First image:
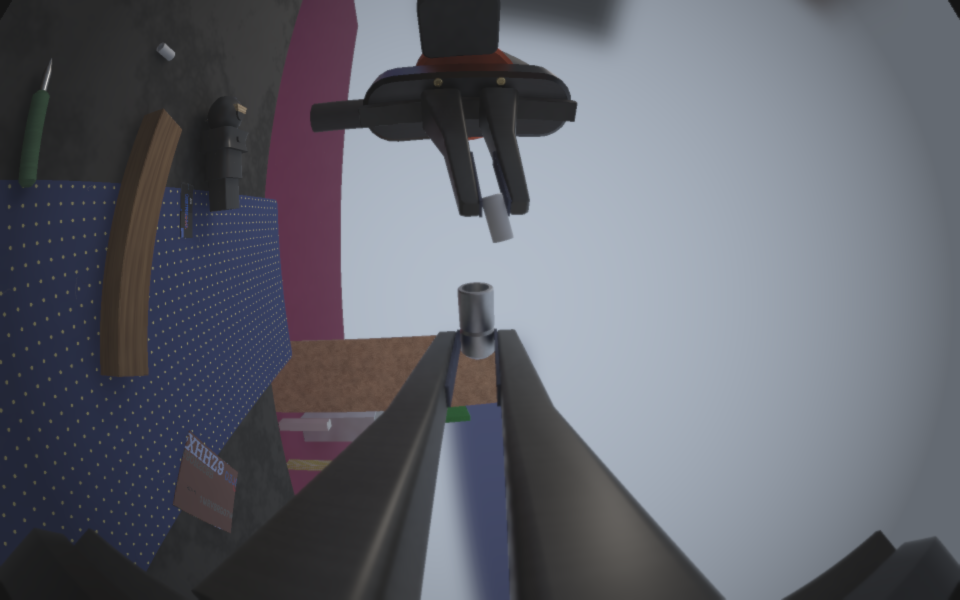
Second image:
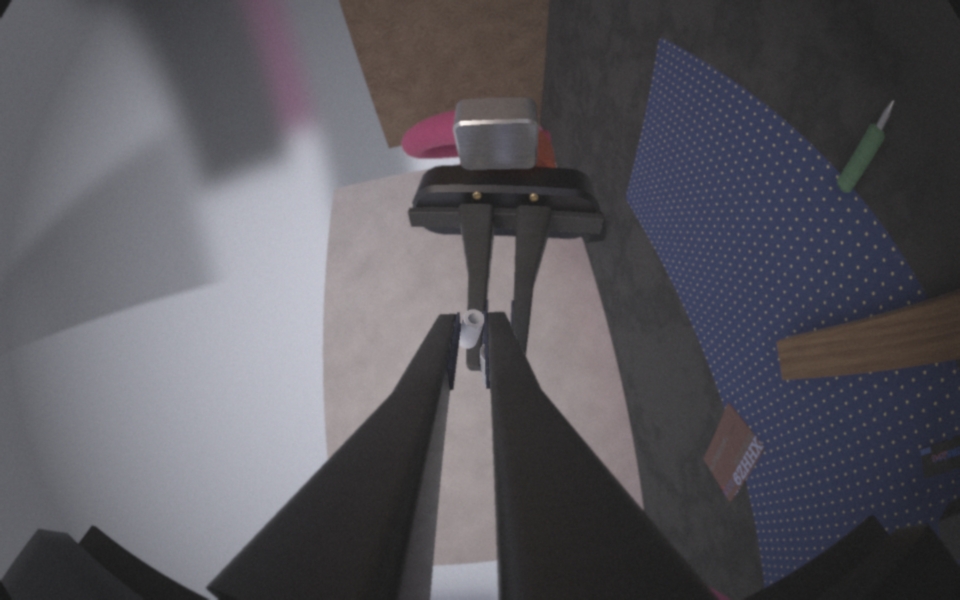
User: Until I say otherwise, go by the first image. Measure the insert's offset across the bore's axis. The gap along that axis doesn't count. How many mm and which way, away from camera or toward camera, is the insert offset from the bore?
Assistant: 4.9 mm away from the camera.

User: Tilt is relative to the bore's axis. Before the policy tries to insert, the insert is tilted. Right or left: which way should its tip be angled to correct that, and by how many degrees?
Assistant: Left, 14 degrees

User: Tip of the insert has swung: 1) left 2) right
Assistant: 2

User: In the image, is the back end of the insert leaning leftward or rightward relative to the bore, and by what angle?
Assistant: Leftward, 14°

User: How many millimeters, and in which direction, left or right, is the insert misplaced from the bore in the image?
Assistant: 9.4 mm, right

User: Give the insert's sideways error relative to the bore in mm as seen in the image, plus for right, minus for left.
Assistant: +9.4 mm

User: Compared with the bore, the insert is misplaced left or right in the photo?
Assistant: Right

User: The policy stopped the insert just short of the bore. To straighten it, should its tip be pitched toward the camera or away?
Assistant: Its tip should be pitched away from the camera.

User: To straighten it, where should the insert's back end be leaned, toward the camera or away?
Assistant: It should be leaned toward the camera.
